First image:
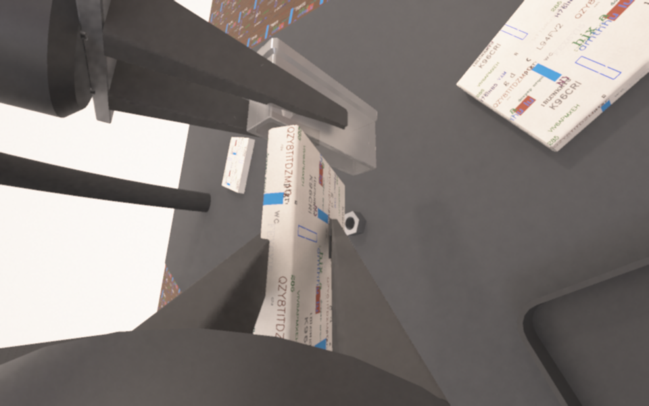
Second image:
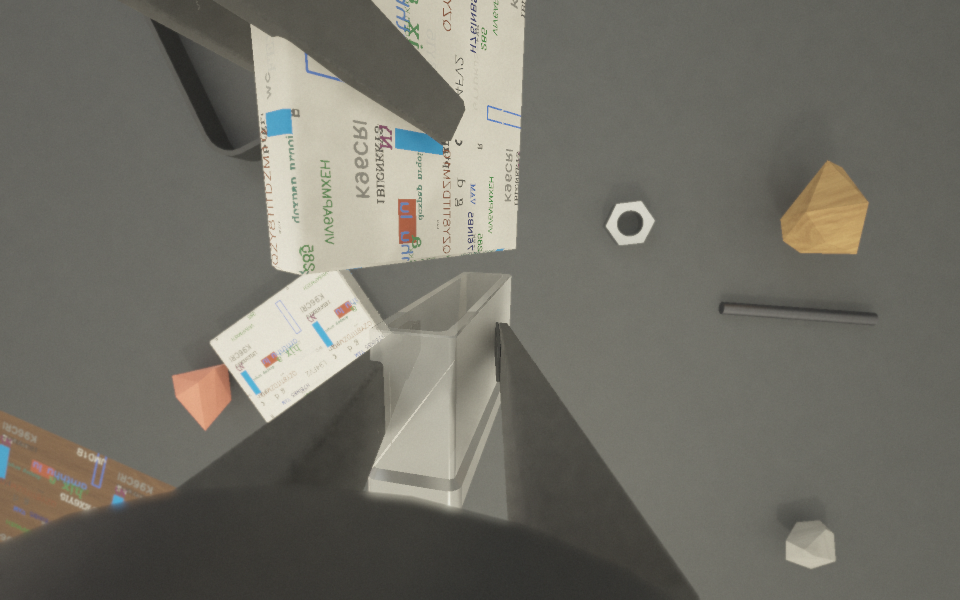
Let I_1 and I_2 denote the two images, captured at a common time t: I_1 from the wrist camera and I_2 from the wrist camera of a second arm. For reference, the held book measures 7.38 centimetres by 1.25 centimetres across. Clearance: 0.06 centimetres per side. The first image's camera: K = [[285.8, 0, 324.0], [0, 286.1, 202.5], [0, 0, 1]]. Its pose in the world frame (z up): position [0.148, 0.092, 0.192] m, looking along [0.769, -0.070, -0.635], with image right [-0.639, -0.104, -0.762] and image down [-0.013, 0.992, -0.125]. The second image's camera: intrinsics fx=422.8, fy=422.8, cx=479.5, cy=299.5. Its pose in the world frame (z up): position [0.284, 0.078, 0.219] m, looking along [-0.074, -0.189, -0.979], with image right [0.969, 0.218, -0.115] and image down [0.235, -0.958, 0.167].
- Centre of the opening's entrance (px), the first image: (320, 152)
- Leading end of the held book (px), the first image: (315, 163)
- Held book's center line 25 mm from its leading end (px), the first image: (313, 213)
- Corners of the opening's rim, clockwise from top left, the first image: (253, 131), (270, 121), (371, 168), (353, 174)
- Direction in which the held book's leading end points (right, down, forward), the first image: [0.02, -0.97, 0.25]
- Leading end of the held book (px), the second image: (420, 256)
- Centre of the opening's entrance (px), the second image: (460, 293)
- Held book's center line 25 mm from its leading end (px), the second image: (419, 157)
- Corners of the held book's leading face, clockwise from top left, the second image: (273, 268), (488, 246), (515, 248), (300, 275)
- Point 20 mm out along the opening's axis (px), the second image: (461, 224)
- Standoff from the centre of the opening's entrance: 12 mm
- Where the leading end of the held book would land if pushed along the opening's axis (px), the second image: (421, 300)
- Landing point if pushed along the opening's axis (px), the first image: (316, 141)
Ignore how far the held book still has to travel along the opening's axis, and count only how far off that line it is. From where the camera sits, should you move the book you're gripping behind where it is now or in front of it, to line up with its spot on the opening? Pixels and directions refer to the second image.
Behind
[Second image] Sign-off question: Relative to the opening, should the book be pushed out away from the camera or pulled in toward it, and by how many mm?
Out away from the camera, 8 mm
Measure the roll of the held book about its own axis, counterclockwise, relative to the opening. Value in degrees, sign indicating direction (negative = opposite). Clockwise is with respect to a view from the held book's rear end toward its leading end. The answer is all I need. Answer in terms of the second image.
-27
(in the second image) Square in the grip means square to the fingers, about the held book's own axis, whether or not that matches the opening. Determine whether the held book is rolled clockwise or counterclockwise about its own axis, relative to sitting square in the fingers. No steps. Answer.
Counterclockwise
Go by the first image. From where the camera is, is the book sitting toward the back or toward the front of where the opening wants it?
front
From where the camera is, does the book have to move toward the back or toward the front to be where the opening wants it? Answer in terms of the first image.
back
